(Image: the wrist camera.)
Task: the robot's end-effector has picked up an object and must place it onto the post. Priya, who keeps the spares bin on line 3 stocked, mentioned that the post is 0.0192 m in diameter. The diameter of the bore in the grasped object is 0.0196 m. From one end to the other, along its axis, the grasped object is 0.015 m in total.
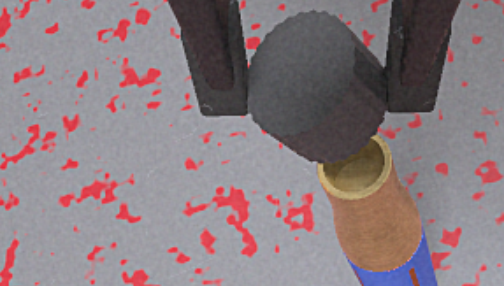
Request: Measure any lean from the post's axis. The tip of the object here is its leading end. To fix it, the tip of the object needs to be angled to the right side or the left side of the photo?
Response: It needs to be angled to the left side.

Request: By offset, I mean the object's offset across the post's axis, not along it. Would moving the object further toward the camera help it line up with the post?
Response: No

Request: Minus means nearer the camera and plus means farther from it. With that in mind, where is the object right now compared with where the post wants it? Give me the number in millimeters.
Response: -8.1 mm

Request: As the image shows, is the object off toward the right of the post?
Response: Yes

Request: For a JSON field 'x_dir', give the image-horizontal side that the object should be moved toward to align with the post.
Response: left
